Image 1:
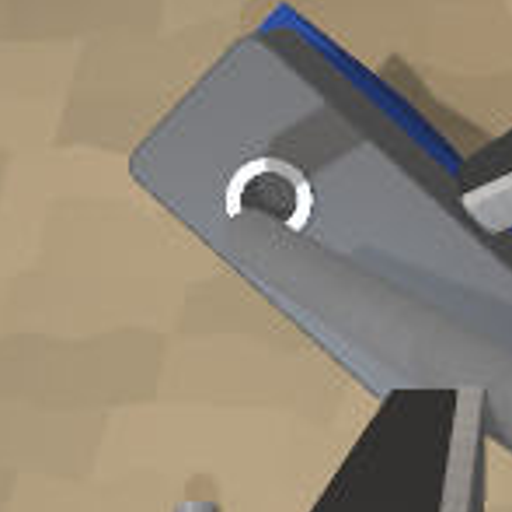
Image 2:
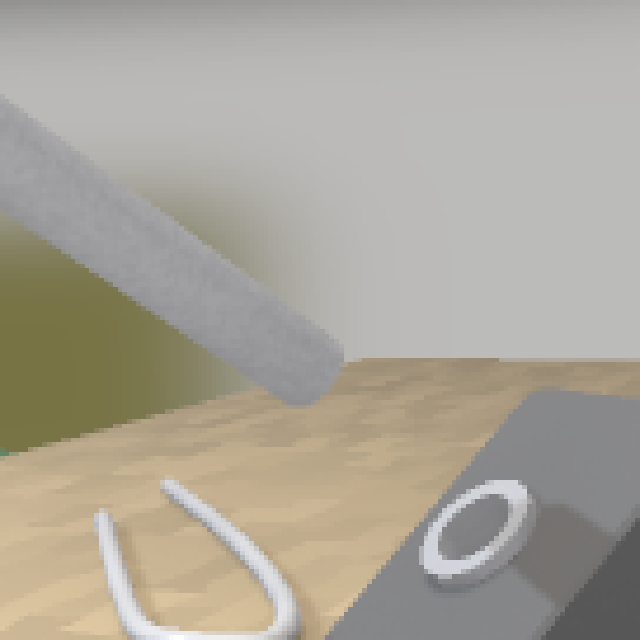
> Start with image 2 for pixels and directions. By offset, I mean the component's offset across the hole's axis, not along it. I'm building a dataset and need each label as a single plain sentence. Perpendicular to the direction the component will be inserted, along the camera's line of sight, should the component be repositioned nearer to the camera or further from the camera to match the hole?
It should be repositioned nearer to the camera.

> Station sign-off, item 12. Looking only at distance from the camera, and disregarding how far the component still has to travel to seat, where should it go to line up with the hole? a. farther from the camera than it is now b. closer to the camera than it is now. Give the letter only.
b

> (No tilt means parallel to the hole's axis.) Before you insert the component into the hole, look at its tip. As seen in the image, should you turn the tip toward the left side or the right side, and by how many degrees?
The left side, 10 degrees

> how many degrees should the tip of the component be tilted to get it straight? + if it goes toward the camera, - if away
+17°

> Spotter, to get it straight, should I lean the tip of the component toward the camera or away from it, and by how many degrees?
Toward the camera, 17°

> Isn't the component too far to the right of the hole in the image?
No
